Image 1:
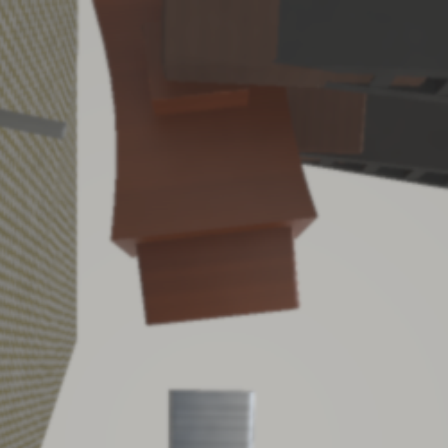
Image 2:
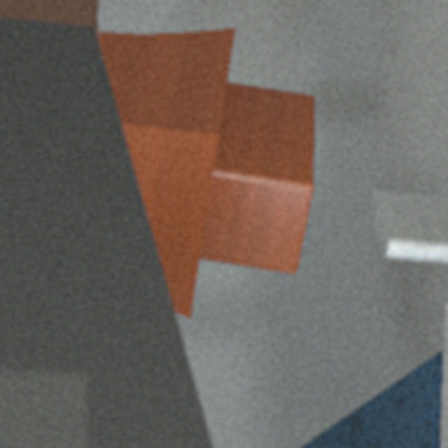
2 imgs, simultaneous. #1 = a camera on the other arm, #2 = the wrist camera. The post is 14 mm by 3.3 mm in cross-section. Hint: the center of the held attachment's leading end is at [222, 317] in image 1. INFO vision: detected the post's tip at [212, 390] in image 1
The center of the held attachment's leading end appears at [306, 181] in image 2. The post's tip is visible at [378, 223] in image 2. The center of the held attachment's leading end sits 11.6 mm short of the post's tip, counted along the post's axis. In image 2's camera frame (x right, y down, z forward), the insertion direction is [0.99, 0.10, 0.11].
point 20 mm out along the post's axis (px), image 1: [214, 262]
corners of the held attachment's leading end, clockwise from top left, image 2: [315, 92], [314, 186], [296, 278], [300, 176]
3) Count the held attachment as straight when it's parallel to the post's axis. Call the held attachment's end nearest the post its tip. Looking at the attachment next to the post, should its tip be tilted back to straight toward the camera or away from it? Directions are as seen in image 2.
Its tip should be tilted back away from the camera.
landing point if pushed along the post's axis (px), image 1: [221, 387]
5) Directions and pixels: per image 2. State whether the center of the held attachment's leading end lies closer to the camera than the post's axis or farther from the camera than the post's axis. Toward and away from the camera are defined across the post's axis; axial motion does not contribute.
closer
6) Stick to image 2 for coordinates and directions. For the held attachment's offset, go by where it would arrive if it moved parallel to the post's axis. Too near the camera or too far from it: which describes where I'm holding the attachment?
Too near the camera.
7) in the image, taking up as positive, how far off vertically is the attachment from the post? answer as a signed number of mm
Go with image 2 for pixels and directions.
+4.8 mm
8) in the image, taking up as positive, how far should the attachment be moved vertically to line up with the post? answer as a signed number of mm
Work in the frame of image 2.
-4.8 mm
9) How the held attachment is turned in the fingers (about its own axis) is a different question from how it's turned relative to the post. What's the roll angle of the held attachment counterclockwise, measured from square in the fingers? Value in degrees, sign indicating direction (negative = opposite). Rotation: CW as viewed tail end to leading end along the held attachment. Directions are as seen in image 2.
0
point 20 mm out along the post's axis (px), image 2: [237, 210]
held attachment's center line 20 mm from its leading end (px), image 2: [160, 158]
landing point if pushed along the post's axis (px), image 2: [390, 188]
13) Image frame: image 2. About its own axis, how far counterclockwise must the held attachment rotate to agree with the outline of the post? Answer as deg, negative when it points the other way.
0
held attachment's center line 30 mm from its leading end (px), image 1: [202, 128]
